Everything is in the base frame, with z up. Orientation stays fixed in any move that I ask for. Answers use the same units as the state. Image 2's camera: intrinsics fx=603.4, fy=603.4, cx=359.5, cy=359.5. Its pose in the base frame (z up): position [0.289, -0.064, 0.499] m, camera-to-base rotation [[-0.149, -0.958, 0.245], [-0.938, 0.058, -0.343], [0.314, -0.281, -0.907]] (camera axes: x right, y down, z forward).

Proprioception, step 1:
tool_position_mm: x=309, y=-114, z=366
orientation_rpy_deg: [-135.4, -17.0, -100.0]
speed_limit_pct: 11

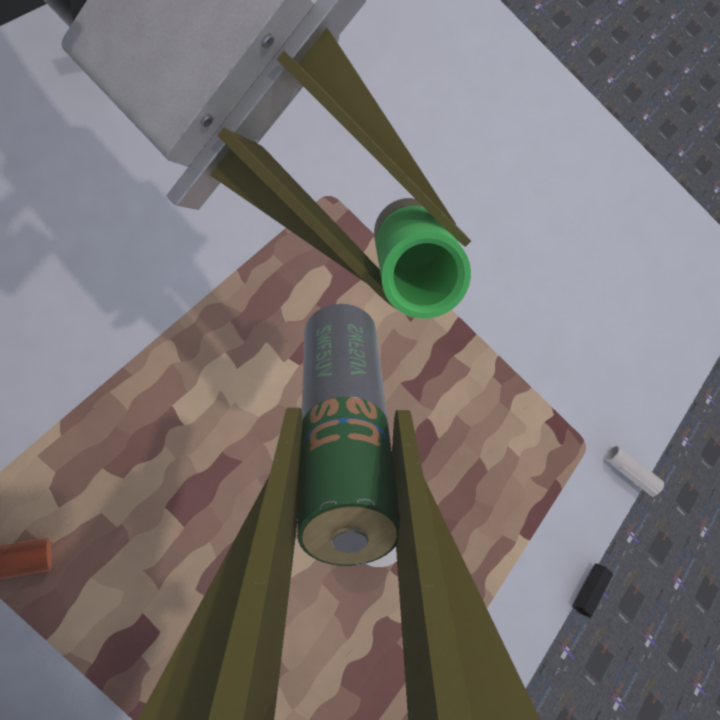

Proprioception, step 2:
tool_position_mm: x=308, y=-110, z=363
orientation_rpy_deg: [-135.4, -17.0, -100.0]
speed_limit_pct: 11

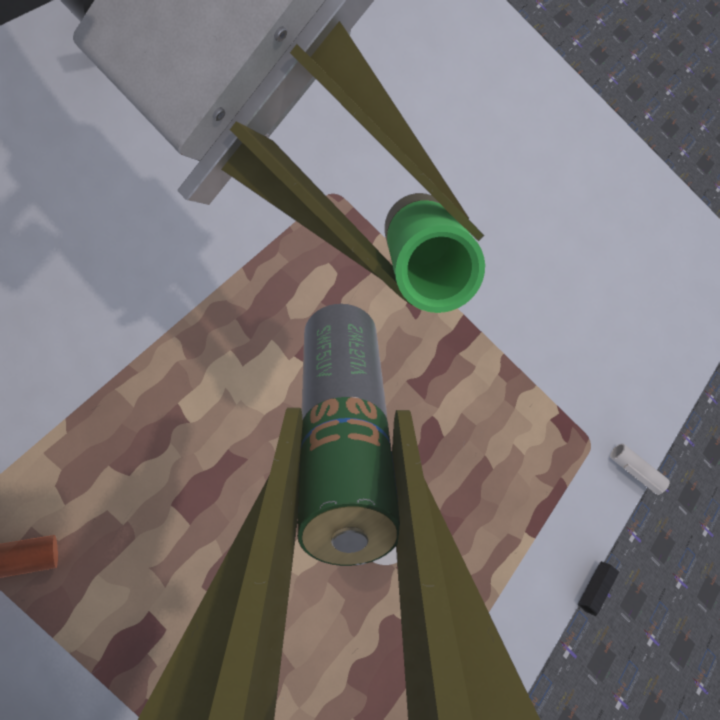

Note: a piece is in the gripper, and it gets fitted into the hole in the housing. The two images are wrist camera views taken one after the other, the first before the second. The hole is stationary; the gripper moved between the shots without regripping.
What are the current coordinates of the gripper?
x=308, y=-110, z=363

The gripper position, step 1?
x=309, y=-114, z=366

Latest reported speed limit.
11%

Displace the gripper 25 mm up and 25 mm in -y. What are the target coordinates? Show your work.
Now at x=308, y=-110, z=363
Move by x=0, y=-25, z=25
x: 308 + 0 = 308
y: -110 - 25 = -135
z: 363 + 25 = 388
=> x=308, y=-135, z=388
